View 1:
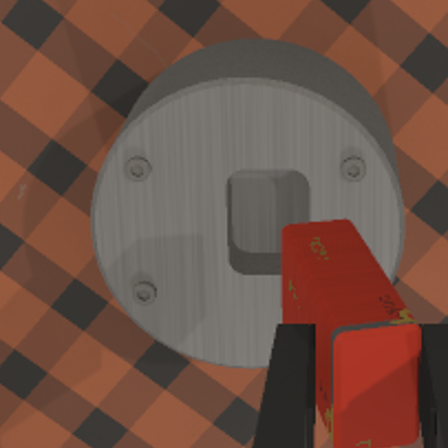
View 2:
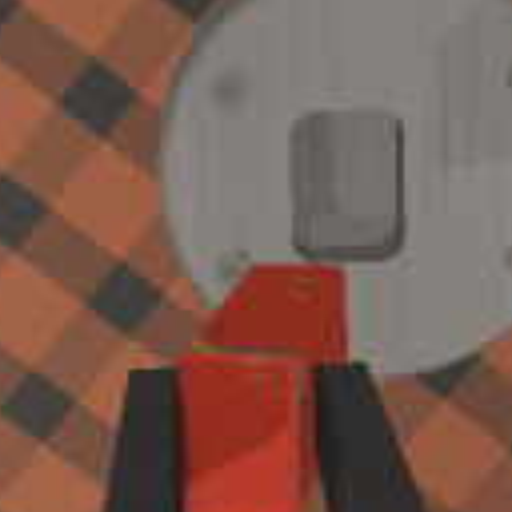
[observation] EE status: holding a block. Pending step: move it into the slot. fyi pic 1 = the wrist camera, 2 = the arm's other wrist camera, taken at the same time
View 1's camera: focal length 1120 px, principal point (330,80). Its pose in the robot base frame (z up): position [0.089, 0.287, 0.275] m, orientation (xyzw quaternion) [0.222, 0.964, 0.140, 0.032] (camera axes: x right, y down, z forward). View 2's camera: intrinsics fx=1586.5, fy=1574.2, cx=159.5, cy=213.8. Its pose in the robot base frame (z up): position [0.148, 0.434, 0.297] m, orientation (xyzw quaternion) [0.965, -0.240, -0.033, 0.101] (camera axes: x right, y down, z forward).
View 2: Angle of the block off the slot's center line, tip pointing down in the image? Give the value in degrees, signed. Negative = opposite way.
-1
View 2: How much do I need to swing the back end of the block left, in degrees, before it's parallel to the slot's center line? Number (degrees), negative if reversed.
-14
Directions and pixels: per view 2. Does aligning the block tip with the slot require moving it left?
no
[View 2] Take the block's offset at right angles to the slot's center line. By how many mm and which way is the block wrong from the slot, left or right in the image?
11 mm left
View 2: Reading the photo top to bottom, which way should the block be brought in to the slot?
Toward the top
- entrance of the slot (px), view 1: (268,223)
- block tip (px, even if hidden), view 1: (316,271)
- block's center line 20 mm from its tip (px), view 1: (342,322)
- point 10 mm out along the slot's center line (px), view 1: (266,241)
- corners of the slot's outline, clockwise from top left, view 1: (225,169), (309,169), (310,274), (228,274)
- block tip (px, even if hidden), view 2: (298,334)
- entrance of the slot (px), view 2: (347,187)
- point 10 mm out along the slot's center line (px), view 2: (354,199)
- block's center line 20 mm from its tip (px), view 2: (273,379)
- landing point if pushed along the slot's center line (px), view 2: (279,254)
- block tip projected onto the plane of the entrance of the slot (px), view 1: (319,177)
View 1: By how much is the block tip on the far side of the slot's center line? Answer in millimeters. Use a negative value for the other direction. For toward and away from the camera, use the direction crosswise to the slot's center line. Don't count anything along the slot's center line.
-12
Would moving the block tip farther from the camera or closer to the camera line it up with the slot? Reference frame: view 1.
farther
